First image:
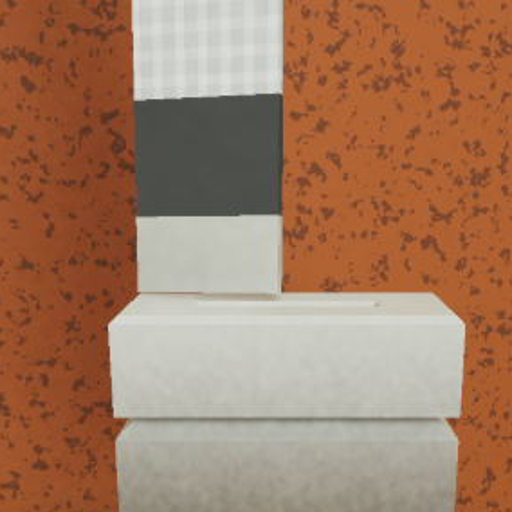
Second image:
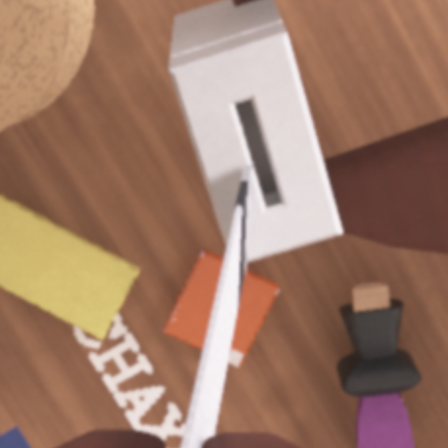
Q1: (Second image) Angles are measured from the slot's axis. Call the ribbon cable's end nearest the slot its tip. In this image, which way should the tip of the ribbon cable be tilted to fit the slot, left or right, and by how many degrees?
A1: Left, 6 degrees
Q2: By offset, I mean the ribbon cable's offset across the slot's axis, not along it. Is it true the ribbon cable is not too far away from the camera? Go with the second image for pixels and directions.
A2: No
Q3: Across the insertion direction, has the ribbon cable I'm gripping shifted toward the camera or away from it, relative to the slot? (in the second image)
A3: It has shifted away from the camera.
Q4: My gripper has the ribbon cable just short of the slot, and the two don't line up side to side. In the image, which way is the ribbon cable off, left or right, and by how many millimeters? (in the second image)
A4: Left, 2 mm
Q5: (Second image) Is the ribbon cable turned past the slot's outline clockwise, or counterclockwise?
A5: clockwise
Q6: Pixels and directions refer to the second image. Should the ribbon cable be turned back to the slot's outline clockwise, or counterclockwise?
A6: counterclockwise
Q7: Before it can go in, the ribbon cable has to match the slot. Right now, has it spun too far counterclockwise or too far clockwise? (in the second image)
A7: clockwise
